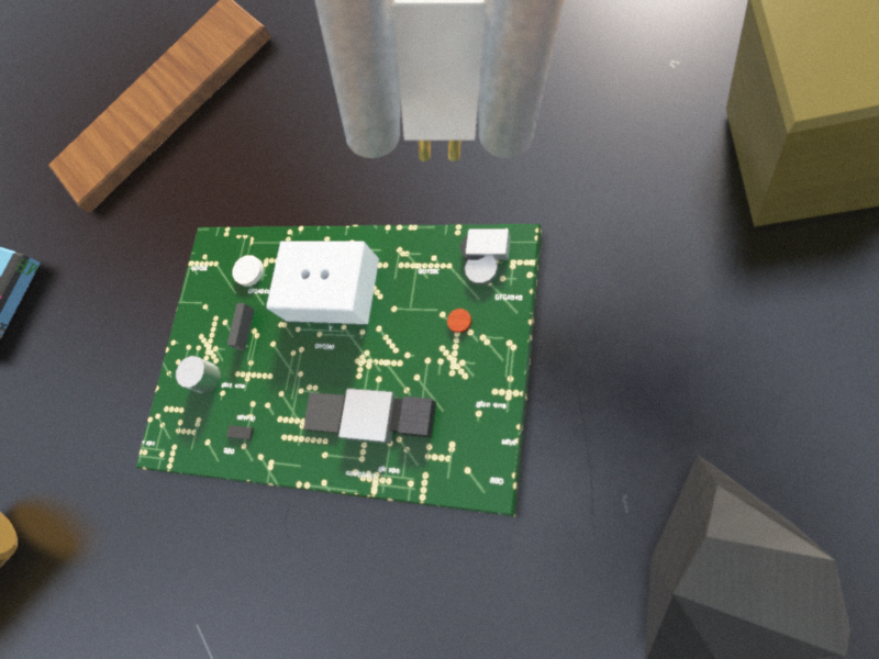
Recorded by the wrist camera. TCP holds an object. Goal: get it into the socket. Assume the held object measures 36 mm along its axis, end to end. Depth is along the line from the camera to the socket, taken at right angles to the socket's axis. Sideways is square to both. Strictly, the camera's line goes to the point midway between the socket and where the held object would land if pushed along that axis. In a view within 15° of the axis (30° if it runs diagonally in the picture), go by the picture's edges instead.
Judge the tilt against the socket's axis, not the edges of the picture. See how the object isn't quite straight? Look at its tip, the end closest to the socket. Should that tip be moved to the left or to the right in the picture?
Right

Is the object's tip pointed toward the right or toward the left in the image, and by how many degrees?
Toward the left, 13°

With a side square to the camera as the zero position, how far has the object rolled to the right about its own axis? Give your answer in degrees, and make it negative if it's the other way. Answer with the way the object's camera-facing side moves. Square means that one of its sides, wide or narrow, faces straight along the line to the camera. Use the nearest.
0

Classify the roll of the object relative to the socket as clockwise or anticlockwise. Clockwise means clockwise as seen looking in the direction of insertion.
anticlockwise

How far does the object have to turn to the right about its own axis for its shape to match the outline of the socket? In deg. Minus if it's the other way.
-8

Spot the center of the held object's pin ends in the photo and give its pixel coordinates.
x=439, y=156

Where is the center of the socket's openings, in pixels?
x=314, y=274

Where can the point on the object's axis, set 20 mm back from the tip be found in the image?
x=439, y=76

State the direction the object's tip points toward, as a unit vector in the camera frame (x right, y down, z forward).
[0.00, 0.32, 0.95]

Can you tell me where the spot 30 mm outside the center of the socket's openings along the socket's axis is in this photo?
x=243, y=214

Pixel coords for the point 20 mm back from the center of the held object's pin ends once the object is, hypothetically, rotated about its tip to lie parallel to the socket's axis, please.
x=401, y=80
